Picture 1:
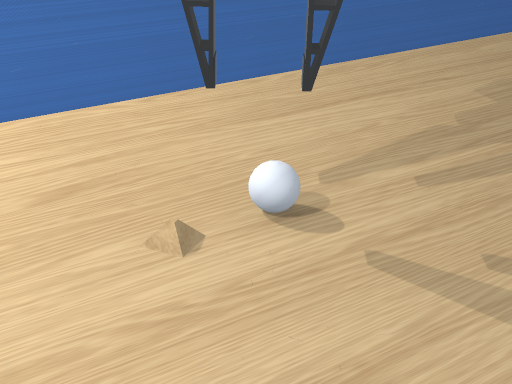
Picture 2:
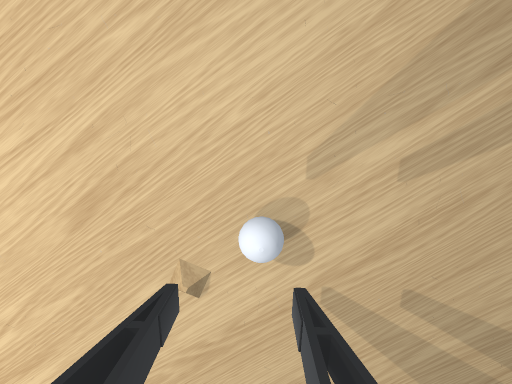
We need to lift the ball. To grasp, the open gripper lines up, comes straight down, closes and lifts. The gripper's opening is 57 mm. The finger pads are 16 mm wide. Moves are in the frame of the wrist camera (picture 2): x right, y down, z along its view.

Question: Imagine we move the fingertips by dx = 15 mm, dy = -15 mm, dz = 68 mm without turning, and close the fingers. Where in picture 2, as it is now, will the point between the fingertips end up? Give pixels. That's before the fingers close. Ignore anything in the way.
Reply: (261, 240)

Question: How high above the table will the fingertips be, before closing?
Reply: 21 mm

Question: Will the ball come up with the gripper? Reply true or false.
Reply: true
